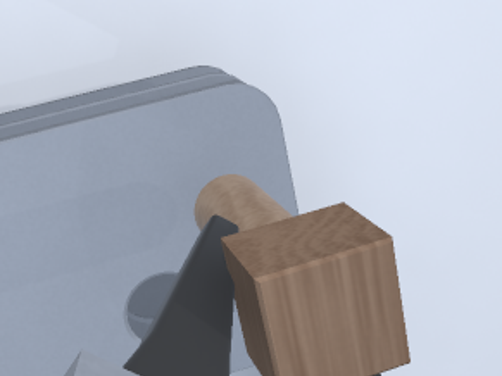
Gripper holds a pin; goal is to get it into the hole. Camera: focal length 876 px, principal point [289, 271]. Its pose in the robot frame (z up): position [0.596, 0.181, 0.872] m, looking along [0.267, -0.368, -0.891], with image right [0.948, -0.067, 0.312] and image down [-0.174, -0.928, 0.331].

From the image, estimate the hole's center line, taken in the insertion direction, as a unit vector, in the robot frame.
[0.00, 0.00, -1.00]

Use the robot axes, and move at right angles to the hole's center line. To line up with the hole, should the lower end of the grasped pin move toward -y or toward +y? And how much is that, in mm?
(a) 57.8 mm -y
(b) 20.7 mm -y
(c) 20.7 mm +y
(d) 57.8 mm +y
b

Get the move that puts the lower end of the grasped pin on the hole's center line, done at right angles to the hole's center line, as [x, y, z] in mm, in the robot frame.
[-11.7, -20.7, 0.0]

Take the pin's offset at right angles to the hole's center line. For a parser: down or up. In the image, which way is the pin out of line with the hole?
up

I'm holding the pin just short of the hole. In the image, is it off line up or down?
up
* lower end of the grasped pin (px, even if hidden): [229, 208]
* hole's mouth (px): [166, 312]
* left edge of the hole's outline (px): [127, 316]
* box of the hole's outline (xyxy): [127, 275, 204, 347]
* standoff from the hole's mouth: 8.7 mm
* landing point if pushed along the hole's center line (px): [217, 196]
